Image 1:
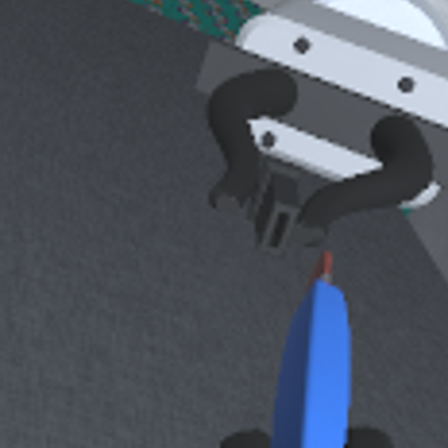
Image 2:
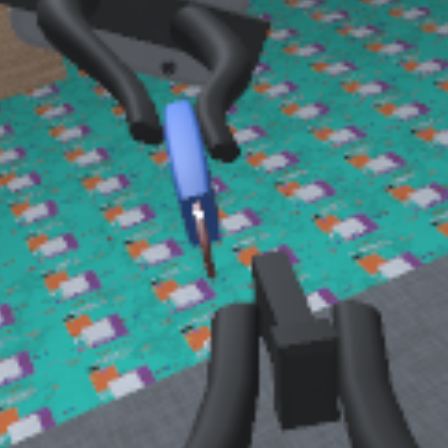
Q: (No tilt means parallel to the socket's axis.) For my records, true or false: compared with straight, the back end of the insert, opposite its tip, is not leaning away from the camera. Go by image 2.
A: False

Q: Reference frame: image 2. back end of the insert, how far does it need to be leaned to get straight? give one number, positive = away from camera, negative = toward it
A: -7.0°

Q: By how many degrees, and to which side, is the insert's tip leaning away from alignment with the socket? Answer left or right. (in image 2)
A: 2.7 degrees, left

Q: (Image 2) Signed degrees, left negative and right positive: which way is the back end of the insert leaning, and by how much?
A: +2.7°

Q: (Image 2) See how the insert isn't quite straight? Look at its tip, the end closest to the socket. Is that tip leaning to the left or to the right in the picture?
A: Left

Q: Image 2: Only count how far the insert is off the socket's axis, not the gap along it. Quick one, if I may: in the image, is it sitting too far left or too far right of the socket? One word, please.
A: left

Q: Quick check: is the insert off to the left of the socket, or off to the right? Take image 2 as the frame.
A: It's off to the left.
